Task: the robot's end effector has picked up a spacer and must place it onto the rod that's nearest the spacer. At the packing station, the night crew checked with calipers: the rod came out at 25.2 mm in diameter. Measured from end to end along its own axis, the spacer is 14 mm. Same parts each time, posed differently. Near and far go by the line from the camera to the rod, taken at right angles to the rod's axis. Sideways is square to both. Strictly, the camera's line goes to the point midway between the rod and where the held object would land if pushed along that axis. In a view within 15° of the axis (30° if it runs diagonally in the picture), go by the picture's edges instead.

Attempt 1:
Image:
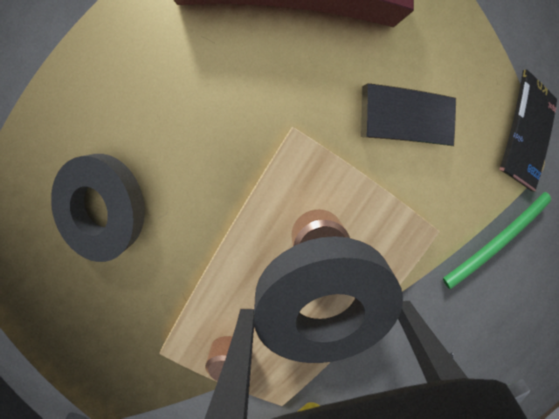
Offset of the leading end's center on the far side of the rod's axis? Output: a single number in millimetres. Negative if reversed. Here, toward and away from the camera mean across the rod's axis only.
19
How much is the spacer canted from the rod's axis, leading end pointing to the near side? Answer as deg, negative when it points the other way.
9
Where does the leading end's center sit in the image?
(325, 296)
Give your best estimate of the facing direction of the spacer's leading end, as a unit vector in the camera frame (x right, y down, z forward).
[-0.04, -0.41, 0.91]

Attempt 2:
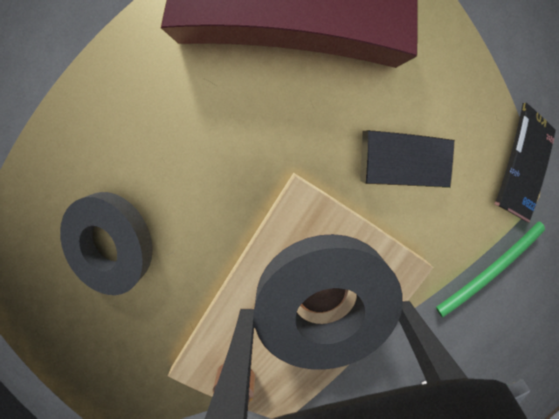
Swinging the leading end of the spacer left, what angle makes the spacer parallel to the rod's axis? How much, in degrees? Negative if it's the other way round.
0
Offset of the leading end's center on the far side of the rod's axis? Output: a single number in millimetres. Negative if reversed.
-1
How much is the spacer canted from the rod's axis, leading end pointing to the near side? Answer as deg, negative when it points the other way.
0
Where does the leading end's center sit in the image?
(325, 298)
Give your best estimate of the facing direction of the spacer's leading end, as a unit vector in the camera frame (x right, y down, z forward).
[-0.01, -0.25, 0.97]

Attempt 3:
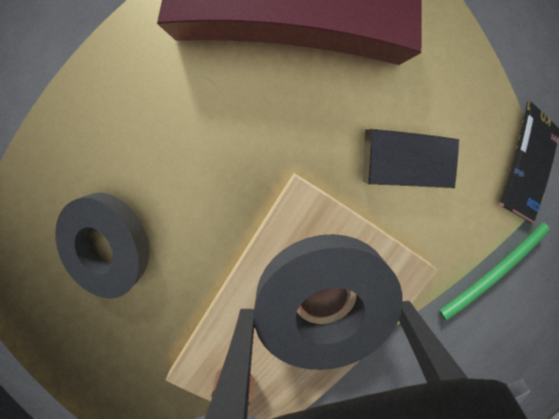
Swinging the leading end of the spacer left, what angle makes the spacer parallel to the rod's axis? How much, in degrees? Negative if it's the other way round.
0
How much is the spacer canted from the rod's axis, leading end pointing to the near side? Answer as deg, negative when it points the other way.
0
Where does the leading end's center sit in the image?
(325, 298)
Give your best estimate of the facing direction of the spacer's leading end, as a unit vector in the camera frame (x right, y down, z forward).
[-0.01, -0.25, 0.97]

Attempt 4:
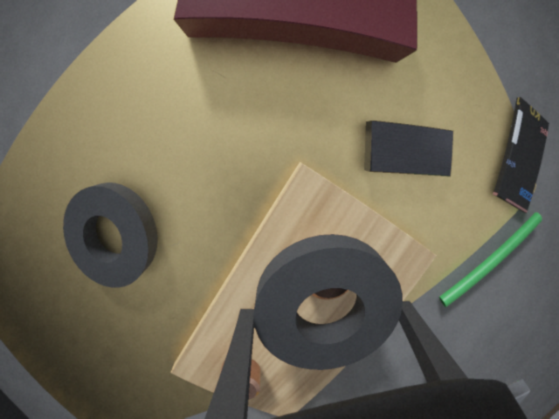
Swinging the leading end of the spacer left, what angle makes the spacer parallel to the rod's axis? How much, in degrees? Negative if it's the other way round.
2
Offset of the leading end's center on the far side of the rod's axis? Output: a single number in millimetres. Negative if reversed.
4
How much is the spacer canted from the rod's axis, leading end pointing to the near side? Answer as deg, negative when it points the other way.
1
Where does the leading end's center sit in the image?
(325, 298)
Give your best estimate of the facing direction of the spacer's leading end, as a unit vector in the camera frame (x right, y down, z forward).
[-0.01, -0.25, 0.97]

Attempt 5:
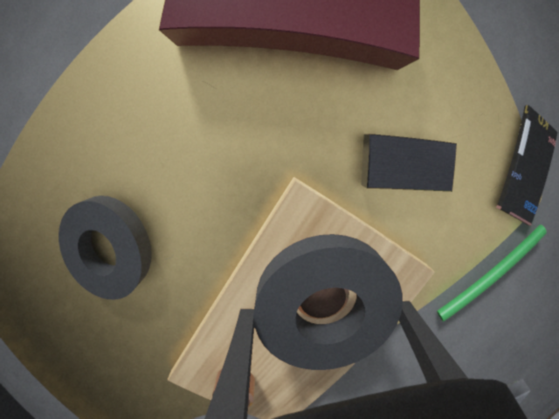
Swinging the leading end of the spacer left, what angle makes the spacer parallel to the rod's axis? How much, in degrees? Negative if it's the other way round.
0
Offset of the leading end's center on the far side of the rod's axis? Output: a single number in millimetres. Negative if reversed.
-2
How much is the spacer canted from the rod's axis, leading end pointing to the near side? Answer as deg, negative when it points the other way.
0
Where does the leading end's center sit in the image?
(325, 298)
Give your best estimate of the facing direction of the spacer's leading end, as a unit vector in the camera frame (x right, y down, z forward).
[-0.01, -0.24, 0.97]
